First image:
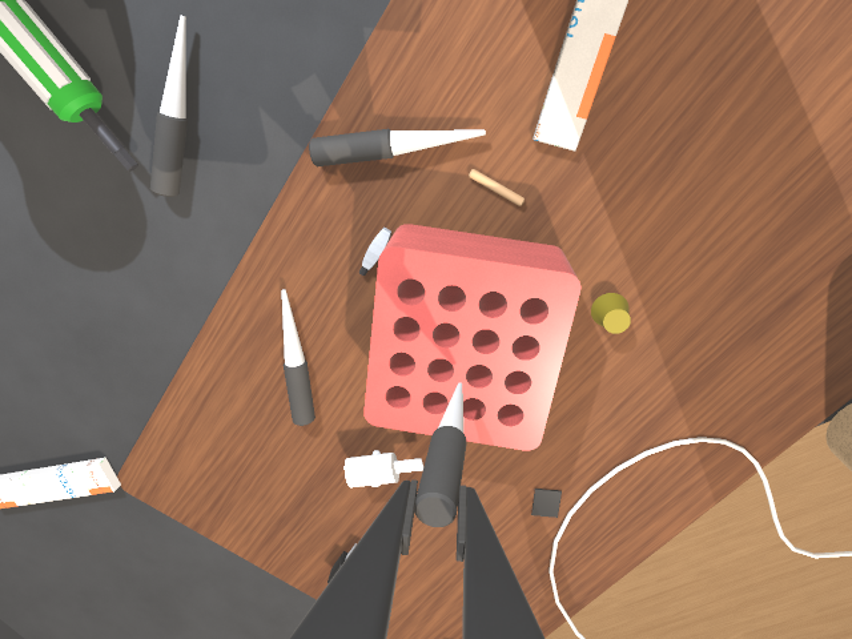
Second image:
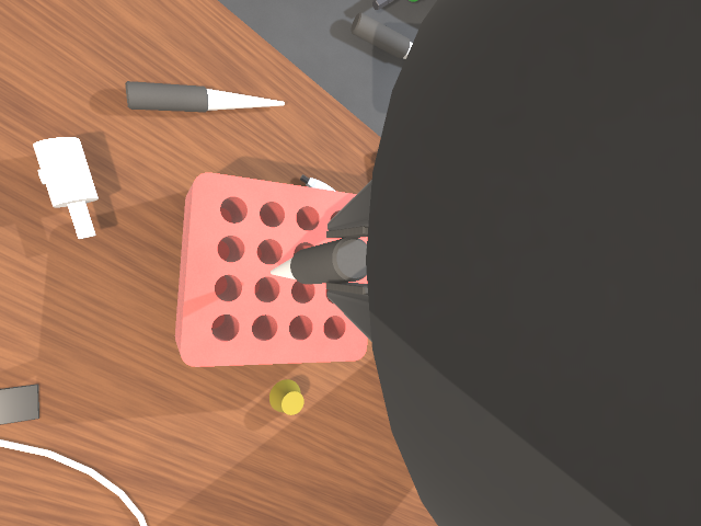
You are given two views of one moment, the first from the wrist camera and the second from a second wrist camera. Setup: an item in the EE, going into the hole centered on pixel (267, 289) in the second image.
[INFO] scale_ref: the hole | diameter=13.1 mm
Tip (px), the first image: [460, 384]
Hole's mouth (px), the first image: [479, 376]
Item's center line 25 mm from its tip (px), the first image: [454, 412]
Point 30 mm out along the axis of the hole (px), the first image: [479, 410]
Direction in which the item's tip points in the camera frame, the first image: [0.15, -0.34, 0.93]
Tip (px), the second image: [272, 272]
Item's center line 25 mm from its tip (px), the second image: [289, 269]
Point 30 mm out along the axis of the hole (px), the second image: [284, 293]
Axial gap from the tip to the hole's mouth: 1.0 cm
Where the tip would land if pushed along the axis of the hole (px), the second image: [267, 271]
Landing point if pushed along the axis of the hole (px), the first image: [460, 374]

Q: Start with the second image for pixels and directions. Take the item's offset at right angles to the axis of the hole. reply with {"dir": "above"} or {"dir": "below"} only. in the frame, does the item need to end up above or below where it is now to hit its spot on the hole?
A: {"dir": "below"}

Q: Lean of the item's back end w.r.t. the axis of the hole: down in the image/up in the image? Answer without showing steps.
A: Up
